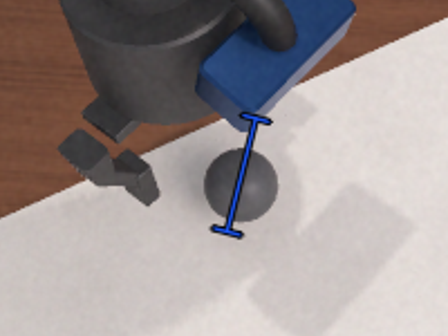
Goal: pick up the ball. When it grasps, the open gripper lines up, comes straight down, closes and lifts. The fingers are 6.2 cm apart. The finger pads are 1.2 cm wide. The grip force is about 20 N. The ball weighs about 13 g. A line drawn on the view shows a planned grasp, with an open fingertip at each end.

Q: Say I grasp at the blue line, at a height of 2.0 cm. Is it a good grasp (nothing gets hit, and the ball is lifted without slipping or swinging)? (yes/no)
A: yes
